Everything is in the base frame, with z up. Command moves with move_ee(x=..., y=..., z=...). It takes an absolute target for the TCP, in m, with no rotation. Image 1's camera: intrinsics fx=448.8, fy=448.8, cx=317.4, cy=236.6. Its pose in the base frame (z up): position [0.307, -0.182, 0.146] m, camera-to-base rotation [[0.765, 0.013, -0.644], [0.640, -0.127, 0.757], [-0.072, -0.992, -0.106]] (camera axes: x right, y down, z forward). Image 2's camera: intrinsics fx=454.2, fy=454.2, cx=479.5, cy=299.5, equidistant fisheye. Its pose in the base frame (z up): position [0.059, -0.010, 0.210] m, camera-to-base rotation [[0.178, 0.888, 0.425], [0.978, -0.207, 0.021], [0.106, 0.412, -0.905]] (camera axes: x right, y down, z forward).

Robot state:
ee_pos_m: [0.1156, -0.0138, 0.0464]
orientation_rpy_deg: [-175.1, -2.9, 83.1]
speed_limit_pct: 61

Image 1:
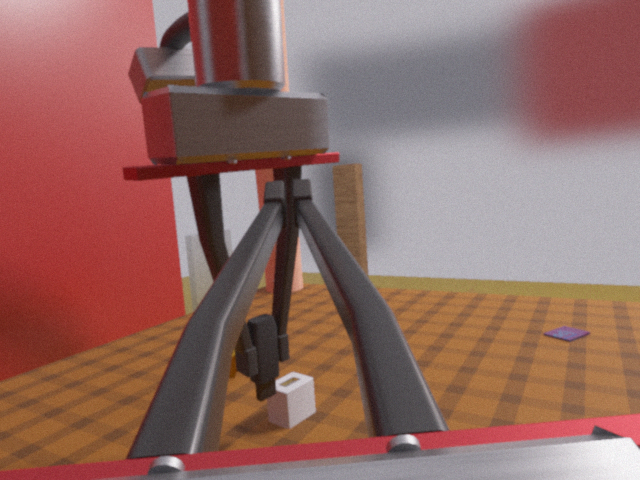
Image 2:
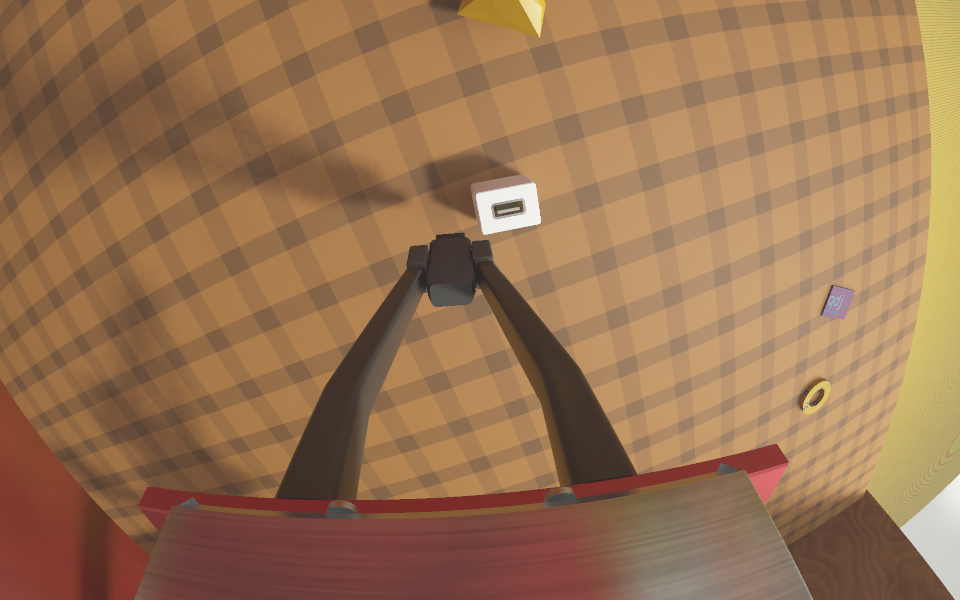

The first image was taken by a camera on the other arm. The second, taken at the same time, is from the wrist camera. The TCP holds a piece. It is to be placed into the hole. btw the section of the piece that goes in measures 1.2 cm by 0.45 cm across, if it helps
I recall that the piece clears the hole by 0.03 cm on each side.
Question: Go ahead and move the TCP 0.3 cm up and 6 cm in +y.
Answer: move_ee(x=0.1156, y=0.0462, z=0.0494)
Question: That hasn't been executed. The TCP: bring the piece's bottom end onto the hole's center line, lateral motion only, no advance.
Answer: move_ee(x=0.1087, y=0.0128, z=0.0464)
